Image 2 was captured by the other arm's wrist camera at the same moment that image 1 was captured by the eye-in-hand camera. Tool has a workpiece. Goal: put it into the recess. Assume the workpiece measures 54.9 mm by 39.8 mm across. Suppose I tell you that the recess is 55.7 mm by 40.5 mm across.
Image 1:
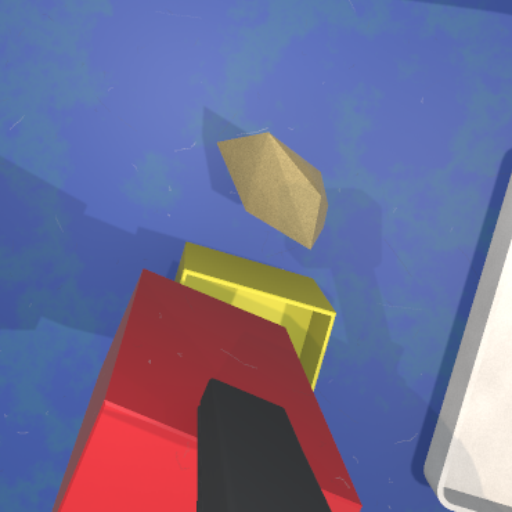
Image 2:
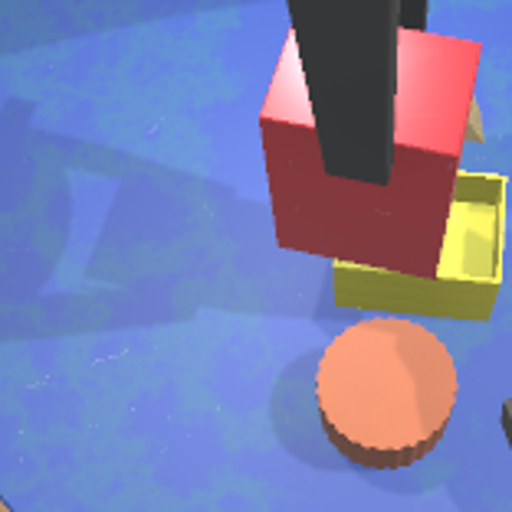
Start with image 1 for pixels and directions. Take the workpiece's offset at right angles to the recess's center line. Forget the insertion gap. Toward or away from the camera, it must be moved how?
Away from the camera
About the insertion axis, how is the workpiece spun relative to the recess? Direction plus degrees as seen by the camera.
CW 6°
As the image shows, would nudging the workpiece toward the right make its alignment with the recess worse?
No
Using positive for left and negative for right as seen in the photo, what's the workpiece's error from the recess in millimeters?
+18.4 mm
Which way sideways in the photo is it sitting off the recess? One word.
left
